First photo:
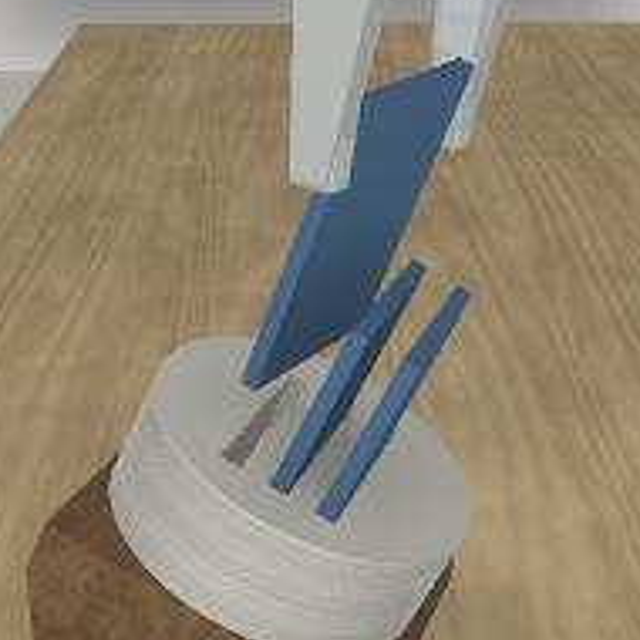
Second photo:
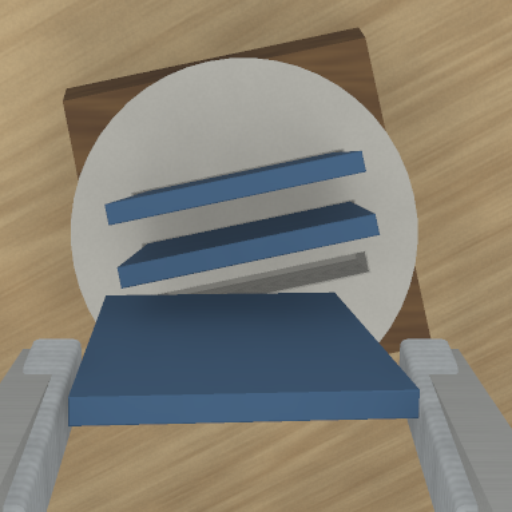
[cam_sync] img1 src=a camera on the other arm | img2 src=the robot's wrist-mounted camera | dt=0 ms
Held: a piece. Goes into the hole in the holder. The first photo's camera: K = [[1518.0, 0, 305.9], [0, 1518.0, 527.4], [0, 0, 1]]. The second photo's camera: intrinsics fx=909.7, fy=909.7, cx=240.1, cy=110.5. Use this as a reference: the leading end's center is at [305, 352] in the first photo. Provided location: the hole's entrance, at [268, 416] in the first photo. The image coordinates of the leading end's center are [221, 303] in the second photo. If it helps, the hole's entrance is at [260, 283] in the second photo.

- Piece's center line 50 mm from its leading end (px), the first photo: [384, 156]
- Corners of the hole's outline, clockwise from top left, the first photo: [294, 372], [310, 382], [239, 466], [220, 455]
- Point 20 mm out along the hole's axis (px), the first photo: [305, 345]
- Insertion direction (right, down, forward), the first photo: [-0.41, 0.73, 0.54]
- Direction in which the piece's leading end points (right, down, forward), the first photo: [-0.32, 0.73, 0.60]
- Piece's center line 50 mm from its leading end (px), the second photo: [237, 372]
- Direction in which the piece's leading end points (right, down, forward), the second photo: [-0.07, 0.00, 1.00]
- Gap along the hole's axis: 14.1 mm
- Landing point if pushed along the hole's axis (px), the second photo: [223, 292]
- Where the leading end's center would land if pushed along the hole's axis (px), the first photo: [279, 401]

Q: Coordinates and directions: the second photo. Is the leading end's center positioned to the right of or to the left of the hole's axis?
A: Left

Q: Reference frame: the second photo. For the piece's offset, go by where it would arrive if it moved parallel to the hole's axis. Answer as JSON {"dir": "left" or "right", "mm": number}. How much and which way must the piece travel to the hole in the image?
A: {"dir": "right", "mm": 8.3}

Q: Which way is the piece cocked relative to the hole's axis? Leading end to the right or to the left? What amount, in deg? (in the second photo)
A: Left, 5°

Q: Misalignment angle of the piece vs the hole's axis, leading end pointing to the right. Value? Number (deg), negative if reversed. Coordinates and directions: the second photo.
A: -5

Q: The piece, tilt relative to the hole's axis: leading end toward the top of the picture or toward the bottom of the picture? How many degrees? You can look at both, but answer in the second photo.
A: Up, 3°

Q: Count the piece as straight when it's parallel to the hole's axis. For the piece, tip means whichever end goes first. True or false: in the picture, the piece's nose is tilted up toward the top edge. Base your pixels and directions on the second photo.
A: True

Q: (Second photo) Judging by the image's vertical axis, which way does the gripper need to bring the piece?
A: Up

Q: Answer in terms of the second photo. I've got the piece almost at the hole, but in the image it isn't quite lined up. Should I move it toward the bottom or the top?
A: top

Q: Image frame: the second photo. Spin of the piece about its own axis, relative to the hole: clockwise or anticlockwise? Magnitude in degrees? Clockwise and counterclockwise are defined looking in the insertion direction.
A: Clockwise, 12°

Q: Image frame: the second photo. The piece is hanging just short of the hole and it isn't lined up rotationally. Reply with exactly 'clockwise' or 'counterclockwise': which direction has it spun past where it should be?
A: clockwise
